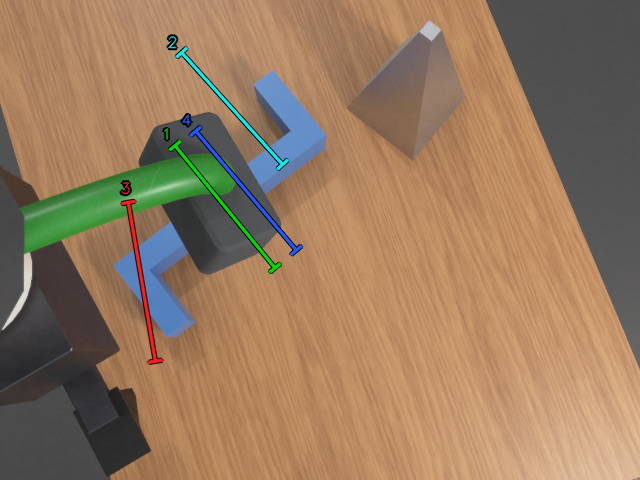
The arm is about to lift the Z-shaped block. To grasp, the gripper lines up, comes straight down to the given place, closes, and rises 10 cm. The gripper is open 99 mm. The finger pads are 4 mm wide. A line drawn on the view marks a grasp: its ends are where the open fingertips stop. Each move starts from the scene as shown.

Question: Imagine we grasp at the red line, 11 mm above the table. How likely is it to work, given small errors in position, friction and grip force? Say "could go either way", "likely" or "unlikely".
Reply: unlikely

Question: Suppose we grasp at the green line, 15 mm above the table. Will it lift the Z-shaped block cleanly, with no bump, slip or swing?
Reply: Yes

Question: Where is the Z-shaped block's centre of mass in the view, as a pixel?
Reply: [224, 204]
